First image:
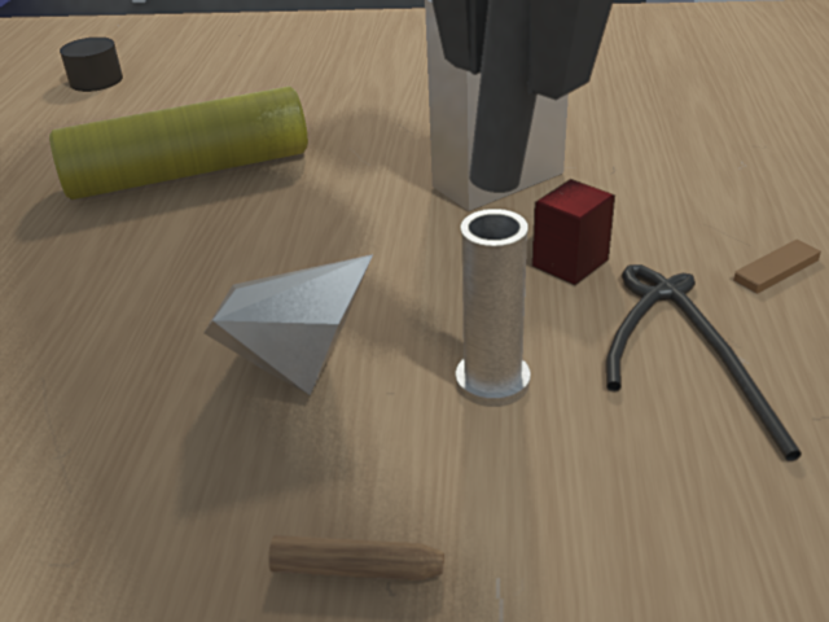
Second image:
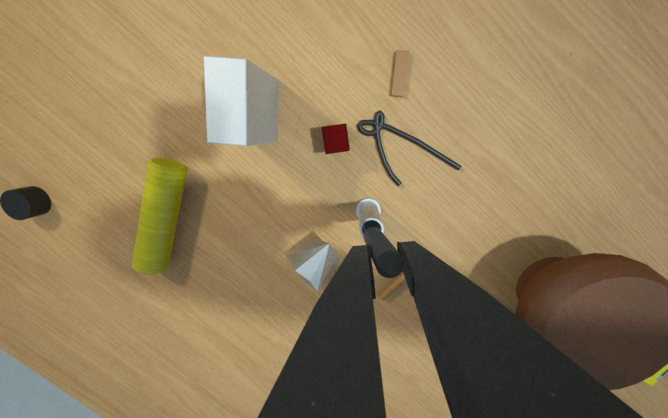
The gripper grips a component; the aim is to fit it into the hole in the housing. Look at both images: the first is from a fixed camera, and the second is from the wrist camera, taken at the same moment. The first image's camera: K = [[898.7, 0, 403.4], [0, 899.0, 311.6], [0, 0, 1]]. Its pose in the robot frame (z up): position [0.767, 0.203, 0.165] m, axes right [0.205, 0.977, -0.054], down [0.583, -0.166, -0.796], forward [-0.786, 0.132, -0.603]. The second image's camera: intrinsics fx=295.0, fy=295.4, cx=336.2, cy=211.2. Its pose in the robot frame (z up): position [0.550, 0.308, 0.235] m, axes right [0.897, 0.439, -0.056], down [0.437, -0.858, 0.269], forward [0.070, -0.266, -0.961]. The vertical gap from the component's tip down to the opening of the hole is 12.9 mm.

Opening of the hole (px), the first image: (494, 226)
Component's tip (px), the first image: (494, 179)
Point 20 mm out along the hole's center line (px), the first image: (494, 151)
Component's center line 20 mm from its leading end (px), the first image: (506, 100)
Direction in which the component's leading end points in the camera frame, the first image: [-0.07, 0.77, 0.64]
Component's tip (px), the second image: (372, 236)
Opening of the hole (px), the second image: (371, 229)
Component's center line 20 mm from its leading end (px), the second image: (379, 246)
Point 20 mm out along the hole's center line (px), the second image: (373, 240)
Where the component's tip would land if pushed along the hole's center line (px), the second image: (371, 229)
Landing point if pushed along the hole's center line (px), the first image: (494, 226)
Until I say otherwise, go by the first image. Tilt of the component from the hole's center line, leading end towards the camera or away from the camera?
Away
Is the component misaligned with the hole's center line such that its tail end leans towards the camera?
Yes
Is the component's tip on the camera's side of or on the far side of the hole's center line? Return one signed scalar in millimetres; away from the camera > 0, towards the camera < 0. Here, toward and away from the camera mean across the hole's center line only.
0.0
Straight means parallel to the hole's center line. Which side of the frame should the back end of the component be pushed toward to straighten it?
Left
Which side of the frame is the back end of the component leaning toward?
Right
